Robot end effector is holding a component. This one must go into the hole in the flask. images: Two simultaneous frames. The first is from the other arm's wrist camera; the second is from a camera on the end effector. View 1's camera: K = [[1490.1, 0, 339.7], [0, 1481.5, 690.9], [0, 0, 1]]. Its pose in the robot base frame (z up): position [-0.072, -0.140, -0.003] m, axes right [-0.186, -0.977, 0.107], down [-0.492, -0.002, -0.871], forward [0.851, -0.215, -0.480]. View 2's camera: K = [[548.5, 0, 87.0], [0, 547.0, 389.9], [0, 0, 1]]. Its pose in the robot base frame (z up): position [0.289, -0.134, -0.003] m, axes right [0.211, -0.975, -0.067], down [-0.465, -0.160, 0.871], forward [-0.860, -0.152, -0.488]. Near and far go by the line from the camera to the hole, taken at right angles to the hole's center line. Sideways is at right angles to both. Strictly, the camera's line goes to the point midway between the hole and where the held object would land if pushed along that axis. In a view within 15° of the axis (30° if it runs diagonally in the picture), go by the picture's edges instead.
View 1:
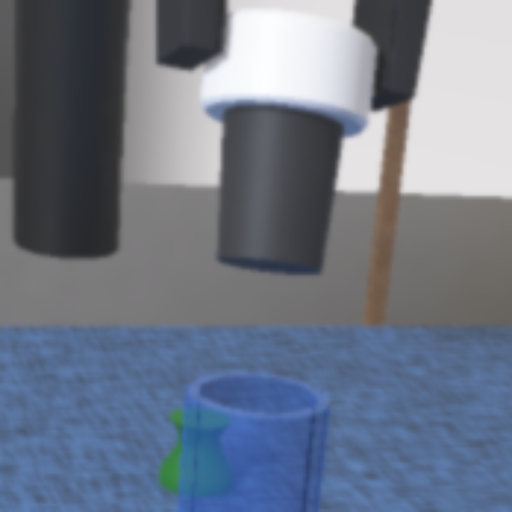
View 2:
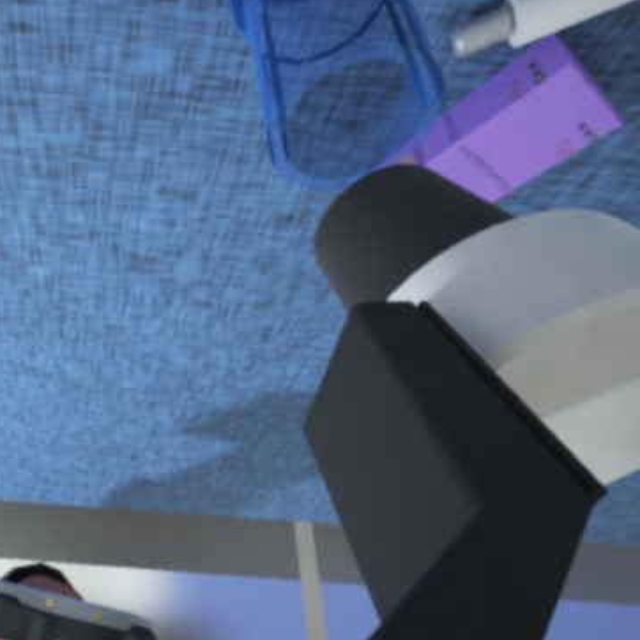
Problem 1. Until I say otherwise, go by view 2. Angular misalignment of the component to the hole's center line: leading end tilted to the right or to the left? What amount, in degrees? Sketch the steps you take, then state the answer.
Leading end at (379, 229)
30 mm back along its center line: (489, 337)
If it were straight, that would be at (420, 383)
The difference has a component of 77.0 px to the right
At about 8.94 px/mm, that's 77.0 / 8.94 = 8.6 mm
Its rear end leans asin(8.6 / 30) = 17° that way, so its leading end points to the left
Answer: left, 17 degrees
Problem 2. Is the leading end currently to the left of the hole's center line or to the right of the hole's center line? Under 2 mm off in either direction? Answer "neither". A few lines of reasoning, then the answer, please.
Leading end at (379, 229), hole at (351, 126)
Gap along the axis ≈ 27.1 mm
Pushed straight in, it lands at (352, 126)
Its miss has a component of 0.6 px to the right
Scale that way ≈ 6.13 px/mm
Offset = 0.6 / 6.13 = 0.1 mm
Answer: neither
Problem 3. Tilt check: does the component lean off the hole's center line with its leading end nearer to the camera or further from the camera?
further
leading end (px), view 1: (269, 266)
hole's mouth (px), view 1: (258, 393)
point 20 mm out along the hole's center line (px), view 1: (265, 301)
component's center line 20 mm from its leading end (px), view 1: (279, 165)
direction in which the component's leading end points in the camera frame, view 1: [-0.11, 0.98, 0.15]
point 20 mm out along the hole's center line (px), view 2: (370, 199)
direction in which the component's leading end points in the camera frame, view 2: [-0.08, -0.68, 0.73]
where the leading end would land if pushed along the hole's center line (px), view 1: (258, 393)
